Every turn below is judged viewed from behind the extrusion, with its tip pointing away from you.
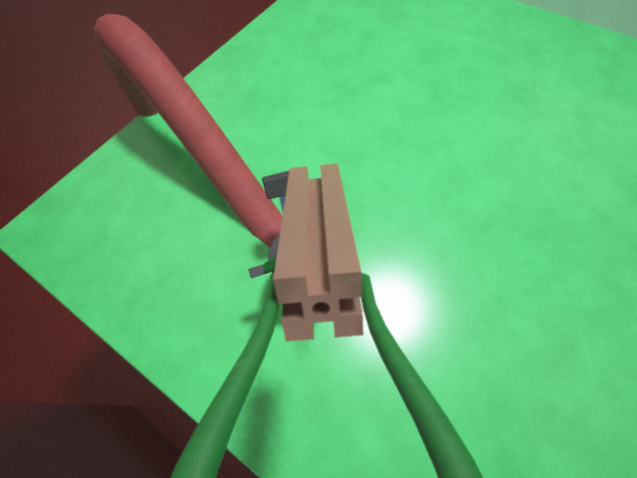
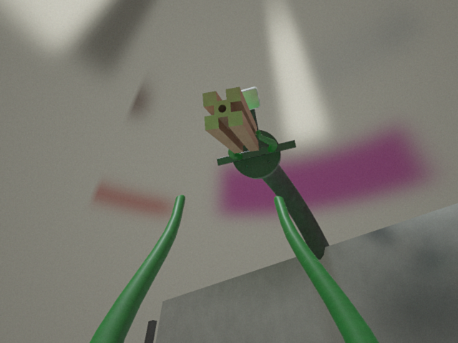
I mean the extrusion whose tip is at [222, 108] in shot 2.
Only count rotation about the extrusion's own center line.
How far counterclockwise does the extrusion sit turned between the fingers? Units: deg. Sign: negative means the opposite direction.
7
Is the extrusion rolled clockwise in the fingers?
no
